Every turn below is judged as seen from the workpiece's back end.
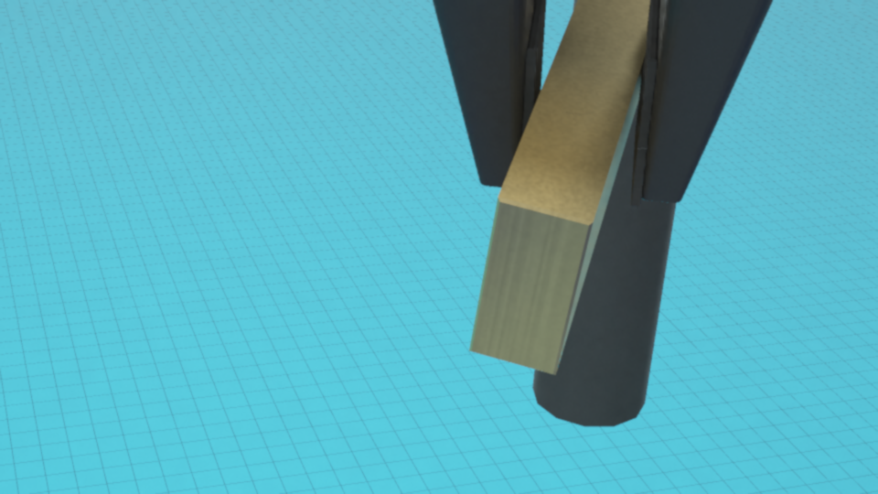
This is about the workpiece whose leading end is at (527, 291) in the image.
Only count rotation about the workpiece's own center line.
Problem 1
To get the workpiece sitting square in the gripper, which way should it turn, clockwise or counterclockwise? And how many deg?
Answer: 7° clockwise
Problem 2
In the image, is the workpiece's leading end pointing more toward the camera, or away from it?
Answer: toward
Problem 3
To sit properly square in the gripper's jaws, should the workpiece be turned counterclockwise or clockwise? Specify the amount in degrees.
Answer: 7° clockwise
